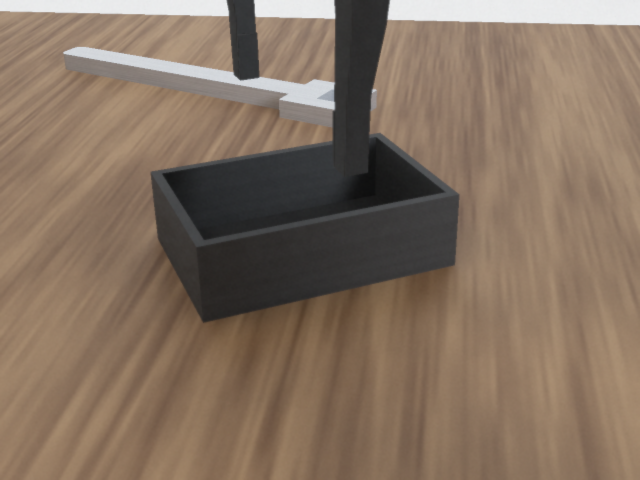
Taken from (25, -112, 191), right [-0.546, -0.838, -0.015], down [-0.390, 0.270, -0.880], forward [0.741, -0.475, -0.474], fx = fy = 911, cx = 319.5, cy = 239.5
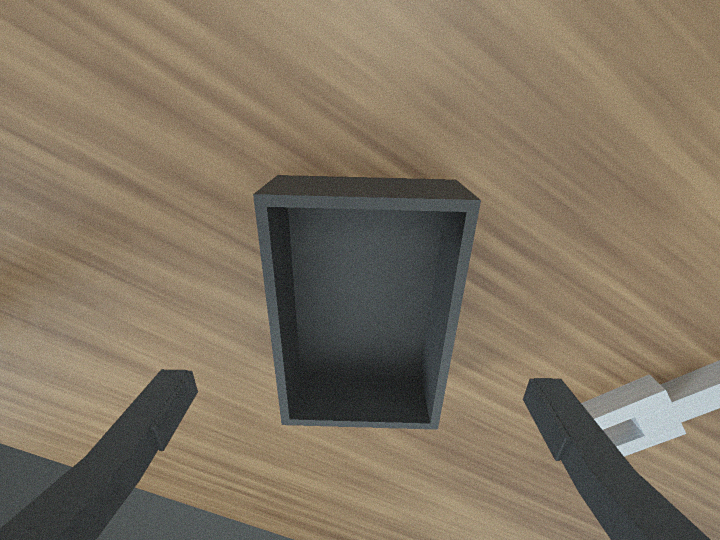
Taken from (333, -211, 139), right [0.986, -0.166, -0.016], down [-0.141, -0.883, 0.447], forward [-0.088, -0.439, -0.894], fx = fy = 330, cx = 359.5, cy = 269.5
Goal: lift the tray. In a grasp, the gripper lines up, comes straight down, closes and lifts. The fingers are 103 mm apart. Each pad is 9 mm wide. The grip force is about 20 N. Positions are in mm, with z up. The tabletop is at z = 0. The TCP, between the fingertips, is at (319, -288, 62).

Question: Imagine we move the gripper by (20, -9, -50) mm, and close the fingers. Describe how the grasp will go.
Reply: A finger hits the tray on the way in.

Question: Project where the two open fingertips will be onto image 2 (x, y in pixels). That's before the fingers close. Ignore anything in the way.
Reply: (295, 309) and (522, 314)
